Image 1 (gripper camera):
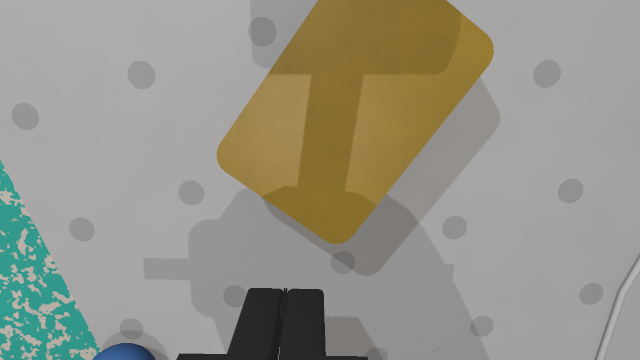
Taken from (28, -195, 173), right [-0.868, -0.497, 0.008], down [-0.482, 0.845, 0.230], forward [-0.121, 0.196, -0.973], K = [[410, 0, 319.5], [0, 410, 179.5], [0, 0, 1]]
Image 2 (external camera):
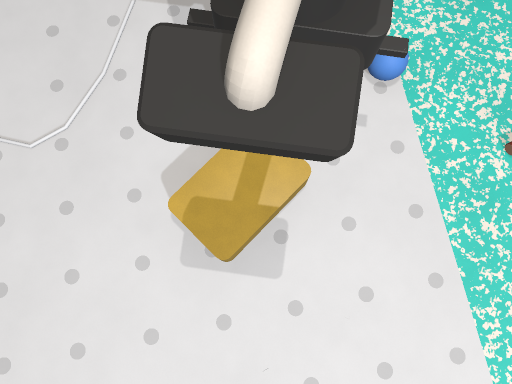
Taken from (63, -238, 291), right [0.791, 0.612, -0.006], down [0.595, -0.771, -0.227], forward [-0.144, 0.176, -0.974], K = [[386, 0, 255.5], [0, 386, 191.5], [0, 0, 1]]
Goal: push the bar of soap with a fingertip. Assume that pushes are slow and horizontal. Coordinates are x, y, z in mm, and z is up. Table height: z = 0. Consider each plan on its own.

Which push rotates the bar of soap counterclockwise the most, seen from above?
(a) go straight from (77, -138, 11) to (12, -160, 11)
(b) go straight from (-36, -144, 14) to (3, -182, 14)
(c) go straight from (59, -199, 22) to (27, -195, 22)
(a)

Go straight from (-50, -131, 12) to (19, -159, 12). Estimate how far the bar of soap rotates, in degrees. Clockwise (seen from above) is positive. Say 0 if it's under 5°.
28

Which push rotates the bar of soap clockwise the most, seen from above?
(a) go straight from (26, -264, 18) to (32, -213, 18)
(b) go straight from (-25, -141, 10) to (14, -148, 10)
(b)

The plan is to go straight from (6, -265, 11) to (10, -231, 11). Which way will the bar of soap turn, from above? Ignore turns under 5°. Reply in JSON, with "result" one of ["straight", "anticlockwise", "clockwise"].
{"result": "straight"}

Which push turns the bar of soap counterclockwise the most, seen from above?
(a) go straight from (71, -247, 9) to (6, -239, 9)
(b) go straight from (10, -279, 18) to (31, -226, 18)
(b)
